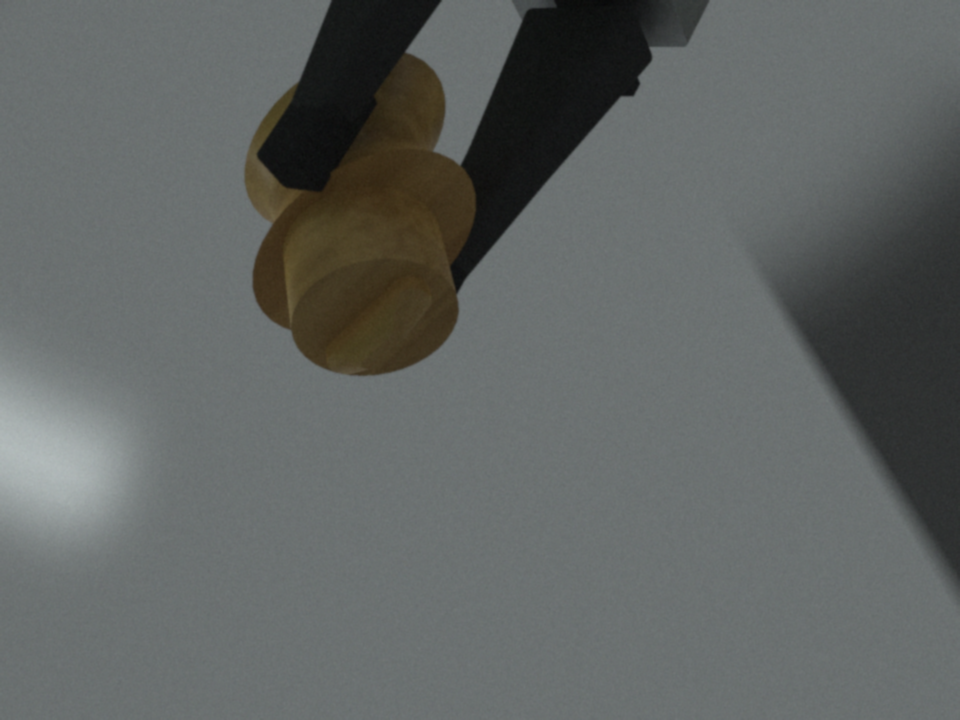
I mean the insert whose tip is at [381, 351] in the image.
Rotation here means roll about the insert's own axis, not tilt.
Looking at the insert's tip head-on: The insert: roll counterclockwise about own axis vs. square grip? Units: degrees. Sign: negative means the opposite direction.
20
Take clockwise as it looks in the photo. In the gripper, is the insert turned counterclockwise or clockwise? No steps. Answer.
Counterclockwise
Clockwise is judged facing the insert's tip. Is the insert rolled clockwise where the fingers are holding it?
No
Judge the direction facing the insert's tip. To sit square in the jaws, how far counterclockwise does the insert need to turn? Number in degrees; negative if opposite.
-20
